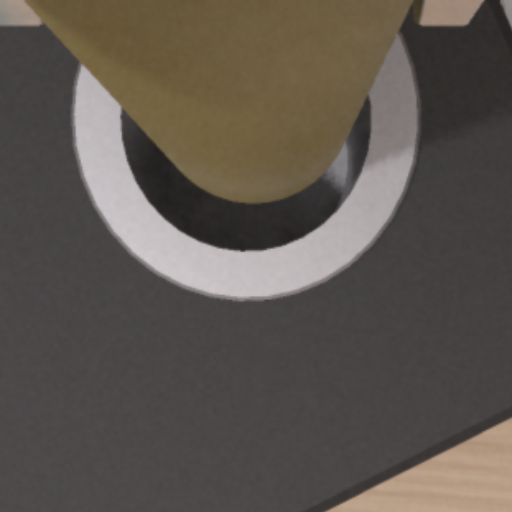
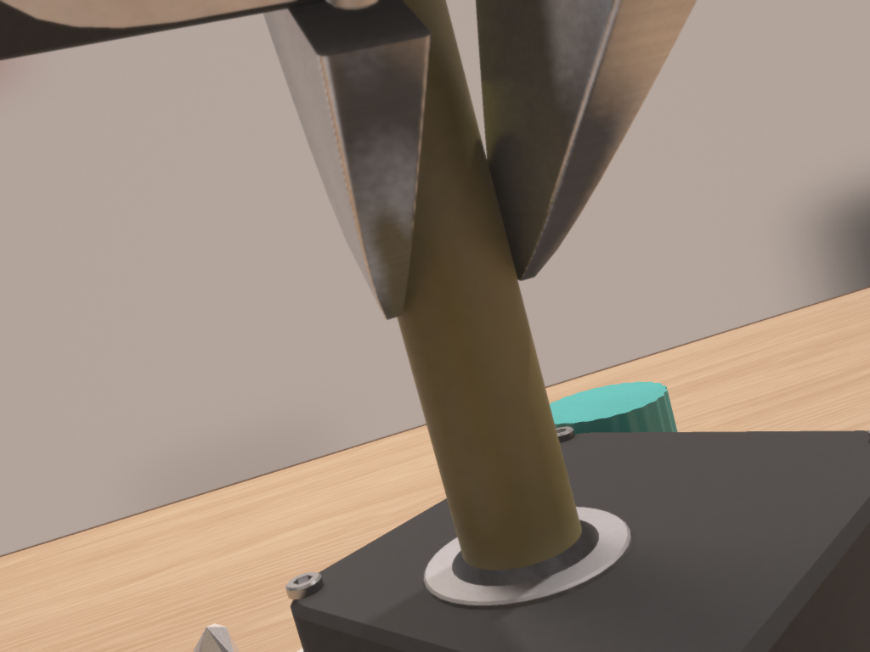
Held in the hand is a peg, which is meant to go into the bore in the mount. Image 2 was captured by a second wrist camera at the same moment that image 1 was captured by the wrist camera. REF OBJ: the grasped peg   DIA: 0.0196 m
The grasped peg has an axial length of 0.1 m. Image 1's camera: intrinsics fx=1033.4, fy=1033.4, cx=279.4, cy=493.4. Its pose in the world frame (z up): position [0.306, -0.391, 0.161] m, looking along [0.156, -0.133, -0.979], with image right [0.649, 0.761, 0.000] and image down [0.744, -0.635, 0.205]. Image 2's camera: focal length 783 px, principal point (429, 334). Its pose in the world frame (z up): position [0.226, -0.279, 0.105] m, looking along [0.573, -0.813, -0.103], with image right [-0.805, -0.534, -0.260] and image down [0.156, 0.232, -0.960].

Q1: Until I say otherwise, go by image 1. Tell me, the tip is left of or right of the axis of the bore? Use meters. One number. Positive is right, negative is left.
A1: 0.001
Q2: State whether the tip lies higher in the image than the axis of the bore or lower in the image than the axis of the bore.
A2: higher
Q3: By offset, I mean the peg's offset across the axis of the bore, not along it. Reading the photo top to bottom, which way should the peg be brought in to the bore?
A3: Toward the bottom
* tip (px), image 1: (252, 97)
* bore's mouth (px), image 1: (246, 122)
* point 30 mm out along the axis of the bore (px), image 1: (232, 60)
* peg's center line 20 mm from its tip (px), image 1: (246, 52)
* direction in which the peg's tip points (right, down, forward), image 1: [0.00, -0.20, 0.98]
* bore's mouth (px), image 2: (524, 549)
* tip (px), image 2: (521, 541)
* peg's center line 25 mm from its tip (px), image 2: (482, 393)
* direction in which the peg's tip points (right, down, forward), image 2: [0.26, 0.96, 0.11]
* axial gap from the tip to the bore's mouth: 0.002 m
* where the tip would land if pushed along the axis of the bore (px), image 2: (525, 554)
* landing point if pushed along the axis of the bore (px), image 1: (253, 101)
